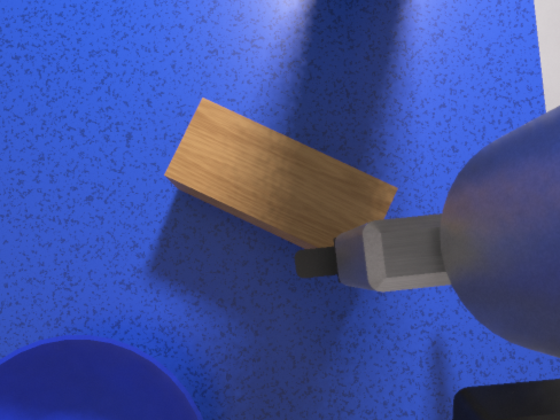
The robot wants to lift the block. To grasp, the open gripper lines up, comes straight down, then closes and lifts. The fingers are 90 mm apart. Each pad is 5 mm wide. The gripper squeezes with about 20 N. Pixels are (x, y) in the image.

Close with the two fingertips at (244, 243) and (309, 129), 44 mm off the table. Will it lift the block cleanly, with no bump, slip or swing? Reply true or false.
true
